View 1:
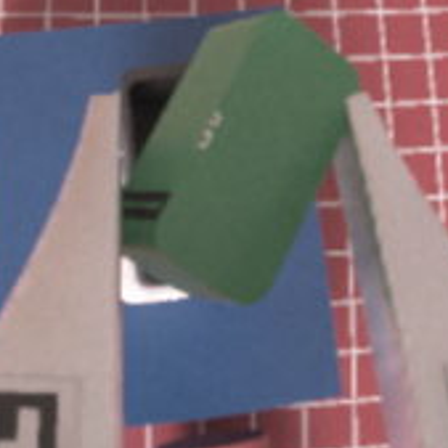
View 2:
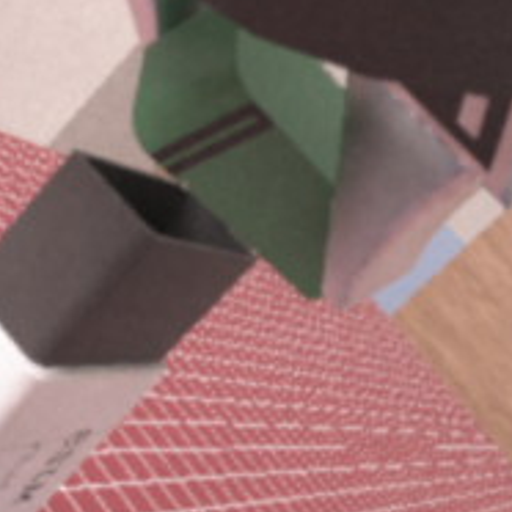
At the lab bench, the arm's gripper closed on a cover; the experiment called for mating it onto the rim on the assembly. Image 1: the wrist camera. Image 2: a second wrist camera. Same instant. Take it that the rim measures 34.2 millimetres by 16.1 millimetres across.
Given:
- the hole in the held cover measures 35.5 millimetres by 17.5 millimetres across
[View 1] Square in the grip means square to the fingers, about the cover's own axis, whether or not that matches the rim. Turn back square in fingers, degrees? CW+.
-31°
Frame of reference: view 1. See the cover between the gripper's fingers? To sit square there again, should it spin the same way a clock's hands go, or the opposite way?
It should spin the opposite way to a clock's hands, by 31°.
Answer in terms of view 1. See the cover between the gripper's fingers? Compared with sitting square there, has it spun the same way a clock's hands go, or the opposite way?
It has spun the same way as a clock's hands, by 31°.
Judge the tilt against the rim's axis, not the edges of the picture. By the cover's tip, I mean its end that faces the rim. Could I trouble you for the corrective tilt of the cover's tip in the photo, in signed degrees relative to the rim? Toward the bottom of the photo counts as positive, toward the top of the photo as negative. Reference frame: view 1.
+7°
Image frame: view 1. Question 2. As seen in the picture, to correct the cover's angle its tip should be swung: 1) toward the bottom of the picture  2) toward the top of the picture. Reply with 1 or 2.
1
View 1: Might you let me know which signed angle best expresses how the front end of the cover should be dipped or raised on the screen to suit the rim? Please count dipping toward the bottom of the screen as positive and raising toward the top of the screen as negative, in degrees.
+7°
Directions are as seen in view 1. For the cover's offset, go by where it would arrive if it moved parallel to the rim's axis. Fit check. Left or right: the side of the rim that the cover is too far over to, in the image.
Right
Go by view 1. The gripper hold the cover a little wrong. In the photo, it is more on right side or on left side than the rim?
Right side
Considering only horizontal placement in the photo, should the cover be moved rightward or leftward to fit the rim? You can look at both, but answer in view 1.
It should be moved leftward.
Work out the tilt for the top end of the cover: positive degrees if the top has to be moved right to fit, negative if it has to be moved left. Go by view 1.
-25°
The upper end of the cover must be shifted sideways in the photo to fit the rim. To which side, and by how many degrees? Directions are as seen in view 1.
Left, 25°
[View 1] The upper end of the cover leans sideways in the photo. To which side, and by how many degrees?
Right, 25°
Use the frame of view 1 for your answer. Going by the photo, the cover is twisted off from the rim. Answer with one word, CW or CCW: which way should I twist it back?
CCW
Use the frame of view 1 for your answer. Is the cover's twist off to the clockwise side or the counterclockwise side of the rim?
clockwise
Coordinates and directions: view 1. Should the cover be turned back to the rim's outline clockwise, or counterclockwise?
counterclockwise
